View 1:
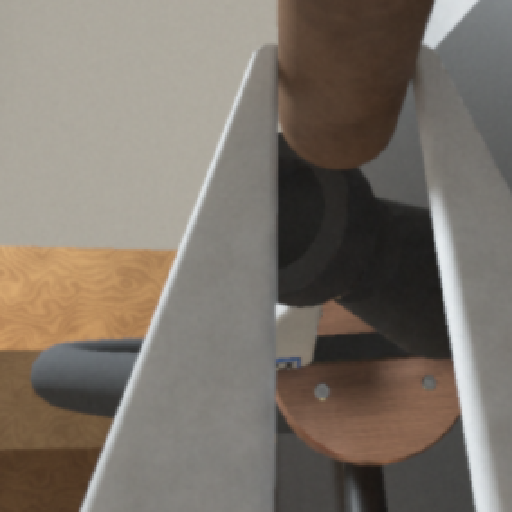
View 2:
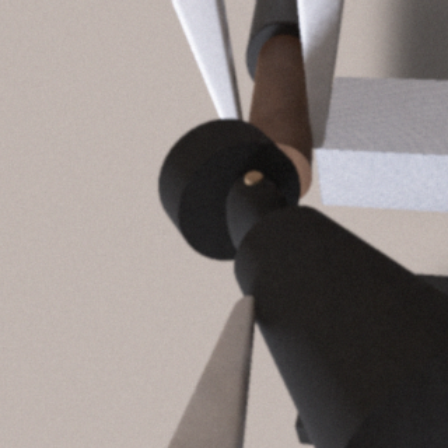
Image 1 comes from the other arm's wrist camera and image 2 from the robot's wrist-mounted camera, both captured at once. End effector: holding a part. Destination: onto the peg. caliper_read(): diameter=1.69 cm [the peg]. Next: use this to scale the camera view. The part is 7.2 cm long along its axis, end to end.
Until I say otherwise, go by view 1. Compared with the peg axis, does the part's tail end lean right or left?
right
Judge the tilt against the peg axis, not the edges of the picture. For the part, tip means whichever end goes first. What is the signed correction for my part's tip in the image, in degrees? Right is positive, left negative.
30.2°
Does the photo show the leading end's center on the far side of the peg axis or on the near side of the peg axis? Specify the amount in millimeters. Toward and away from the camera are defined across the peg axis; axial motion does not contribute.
near side, 10 mm
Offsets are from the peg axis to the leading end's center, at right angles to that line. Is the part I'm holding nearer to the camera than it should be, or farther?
It's nearer than it should be.
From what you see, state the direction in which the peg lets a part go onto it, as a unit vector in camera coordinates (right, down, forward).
[0.00, -0.45, -0.89]
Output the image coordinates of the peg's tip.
(337, 114)
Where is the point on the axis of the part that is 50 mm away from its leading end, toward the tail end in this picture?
(398, 267)
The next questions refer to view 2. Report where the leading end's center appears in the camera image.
(220, 179)
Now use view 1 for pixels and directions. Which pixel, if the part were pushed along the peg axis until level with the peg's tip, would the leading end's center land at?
(270, 178)
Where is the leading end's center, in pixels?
(272, 211)
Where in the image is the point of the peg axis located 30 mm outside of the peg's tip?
(327, 185)
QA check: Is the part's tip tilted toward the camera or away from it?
The tip is tilted 4.6° toward the camera.
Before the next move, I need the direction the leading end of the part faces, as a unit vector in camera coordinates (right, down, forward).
[-0.51, -0.35, -0.79]
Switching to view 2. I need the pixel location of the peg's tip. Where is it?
(276, 176)
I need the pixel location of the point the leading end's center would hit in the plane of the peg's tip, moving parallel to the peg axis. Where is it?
(227, 141)
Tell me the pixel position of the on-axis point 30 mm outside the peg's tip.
(269, 259)
